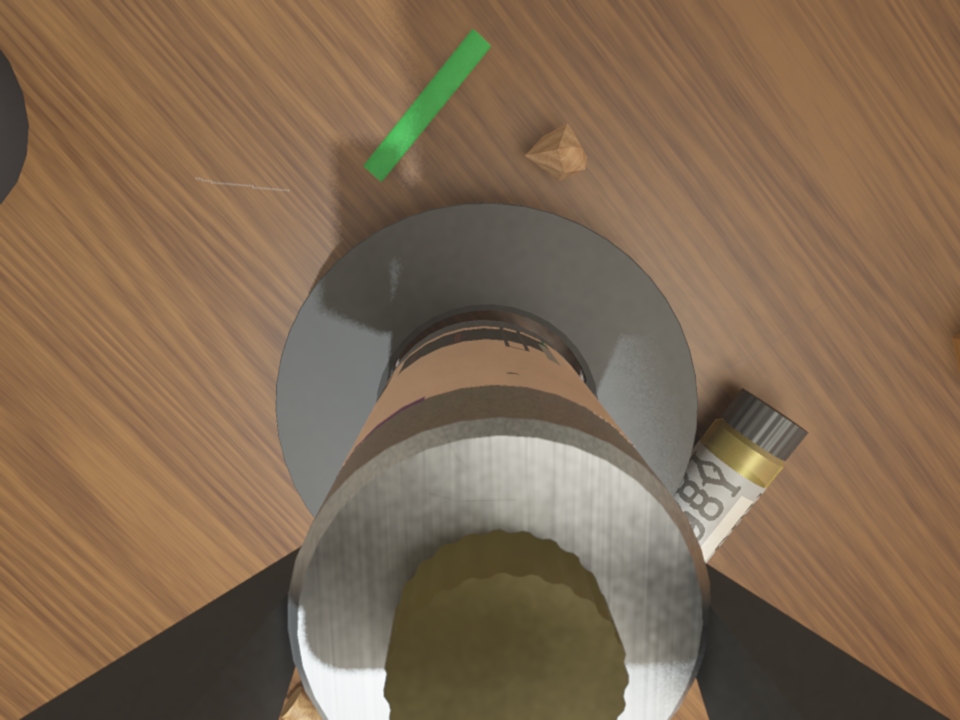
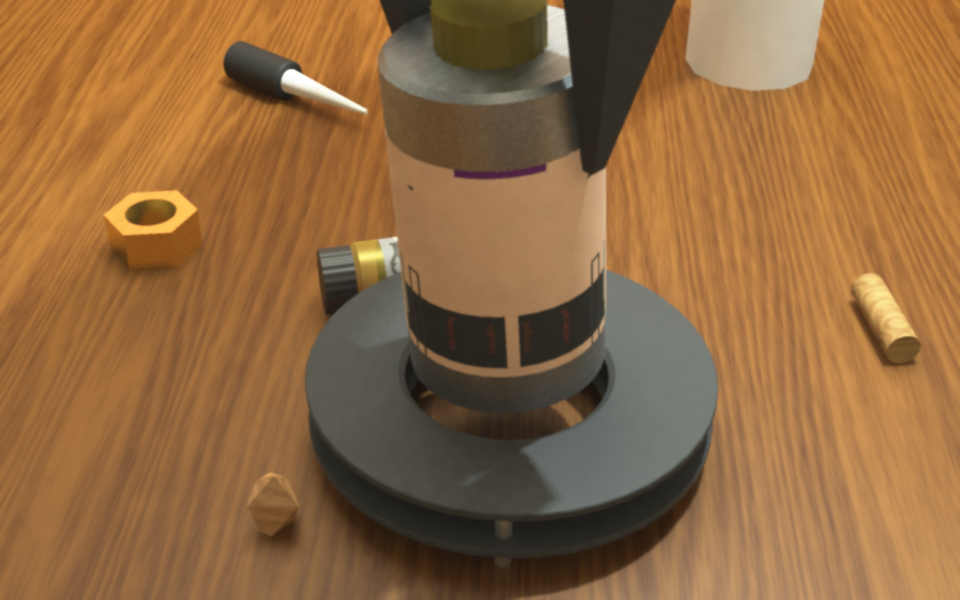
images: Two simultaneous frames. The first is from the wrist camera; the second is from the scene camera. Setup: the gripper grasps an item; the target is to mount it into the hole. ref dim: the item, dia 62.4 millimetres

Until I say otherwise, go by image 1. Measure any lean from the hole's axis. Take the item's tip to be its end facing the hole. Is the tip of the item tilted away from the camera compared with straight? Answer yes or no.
yes

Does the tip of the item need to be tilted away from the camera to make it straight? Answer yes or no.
no

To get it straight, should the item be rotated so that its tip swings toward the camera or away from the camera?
Toward the camera

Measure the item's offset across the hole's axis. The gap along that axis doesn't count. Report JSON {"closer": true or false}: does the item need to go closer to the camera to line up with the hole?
{"closer": false}

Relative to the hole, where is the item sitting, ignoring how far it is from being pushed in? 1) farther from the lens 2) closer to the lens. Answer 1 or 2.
2

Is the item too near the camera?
Yes

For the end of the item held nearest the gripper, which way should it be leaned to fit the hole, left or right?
left

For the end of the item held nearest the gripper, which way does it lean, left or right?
right

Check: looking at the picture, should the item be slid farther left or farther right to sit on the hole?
Farther right

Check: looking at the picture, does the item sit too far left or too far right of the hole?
Too far left

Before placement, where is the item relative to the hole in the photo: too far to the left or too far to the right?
It's too far to the left.
